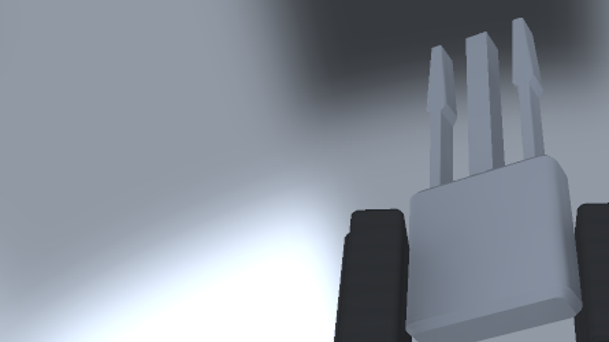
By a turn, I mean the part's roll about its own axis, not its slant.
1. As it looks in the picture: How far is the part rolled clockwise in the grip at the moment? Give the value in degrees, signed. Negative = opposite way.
-23
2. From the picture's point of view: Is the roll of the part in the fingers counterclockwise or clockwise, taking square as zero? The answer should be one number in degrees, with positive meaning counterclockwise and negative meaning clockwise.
23
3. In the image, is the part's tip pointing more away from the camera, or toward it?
Away
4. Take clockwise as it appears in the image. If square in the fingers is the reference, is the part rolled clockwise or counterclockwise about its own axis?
Counterclockwise
